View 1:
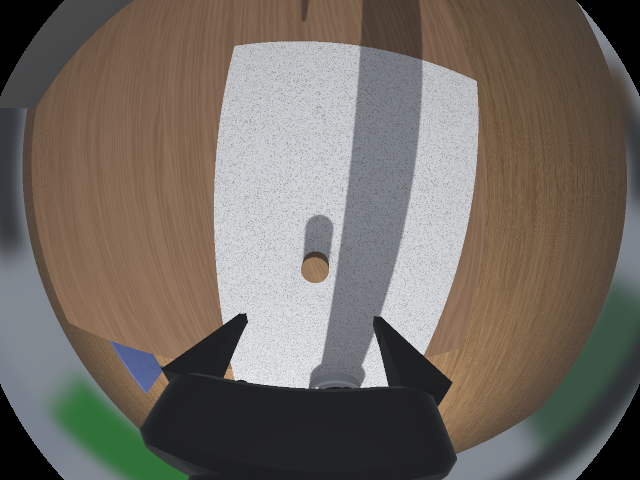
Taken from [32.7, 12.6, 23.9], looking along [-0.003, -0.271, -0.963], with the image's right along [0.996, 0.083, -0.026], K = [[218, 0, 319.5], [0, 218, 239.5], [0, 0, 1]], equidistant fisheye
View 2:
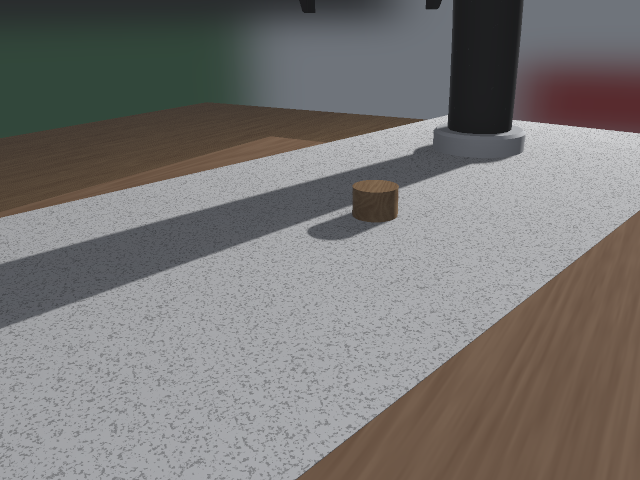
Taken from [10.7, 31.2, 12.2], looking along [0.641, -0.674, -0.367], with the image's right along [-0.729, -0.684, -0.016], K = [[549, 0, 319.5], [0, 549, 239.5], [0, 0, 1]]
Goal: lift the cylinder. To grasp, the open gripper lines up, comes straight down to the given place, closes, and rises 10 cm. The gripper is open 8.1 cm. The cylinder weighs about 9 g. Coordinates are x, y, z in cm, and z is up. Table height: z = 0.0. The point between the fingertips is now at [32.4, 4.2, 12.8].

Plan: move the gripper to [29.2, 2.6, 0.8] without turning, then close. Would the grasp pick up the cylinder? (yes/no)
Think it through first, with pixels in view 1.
Open fingertips: [254, 265] and [322, 266]
Their height above the table: 0.8 cm
Way in: a finger hits the cylinder at [322, 268].
Answer: no

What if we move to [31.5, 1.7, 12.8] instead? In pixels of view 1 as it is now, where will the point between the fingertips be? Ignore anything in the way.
[294, 347]

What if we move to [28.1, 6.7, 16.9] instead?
[208, 317]

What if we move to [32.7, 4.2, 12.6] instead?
[314, 320]

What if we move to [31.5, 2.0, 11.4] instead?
[296, 332]

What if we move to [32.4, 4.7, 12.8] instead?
[309, 315]

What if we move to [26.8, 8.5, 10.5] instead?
[233, 237]

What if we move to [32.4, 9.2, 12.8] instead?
[314, 245]

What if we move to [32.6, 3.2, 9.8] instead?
[312, 307]
